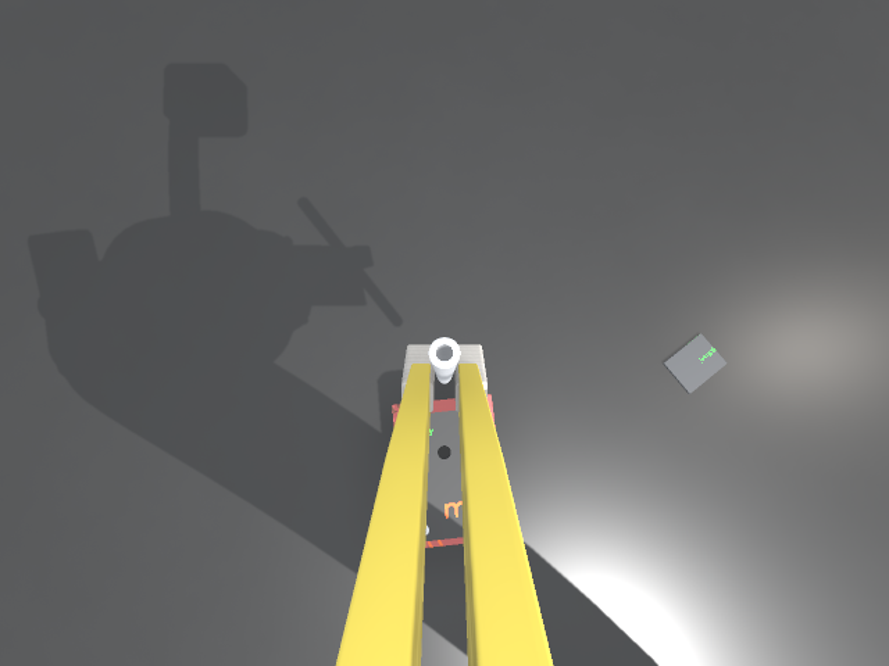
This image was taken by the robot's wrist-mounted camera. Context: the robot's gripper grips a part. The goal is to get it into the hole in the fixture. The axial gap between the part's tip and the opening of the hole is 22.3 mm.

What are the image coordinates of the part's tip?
(444, 376)

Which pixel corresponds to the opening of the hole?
(444, 452)

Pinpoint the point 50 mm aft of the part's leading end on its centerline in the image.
(444, 371)

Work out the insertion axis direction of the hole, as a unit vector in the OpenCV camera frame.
[0.00, 0.20, 0.98]

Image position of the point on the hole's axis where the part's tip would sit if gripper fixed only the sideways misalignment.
(444, 454)

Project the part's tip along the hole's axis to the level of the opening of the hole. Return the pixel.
(444, 381)

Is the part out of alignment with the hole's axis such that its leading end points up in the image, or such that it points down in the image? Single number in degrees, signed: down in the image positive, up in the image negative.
-4.0

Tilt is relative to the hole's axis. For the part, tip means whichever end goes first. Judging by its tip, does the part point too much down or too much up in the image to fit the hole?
up

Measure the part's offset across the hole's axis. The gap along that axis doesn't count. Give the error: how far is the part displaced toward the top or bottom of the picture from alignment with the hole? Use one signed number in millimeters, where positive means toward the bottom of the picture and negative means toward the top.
-36 mm

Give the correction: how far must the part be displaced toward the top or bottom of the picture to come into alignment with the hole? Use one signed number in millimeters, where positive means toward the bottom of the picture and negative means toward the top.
+36 mm

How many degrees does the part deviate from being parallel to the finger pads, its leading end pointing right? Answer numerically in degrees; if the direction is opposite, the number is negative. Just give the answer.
0.0

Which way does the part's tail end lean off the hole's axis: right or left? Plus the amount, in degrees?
Left, 0.3°

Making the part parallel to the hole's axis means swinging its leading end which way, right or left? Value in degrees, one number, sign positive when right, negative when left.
-0.3

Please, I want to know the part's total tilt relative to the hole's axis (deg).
4.0°
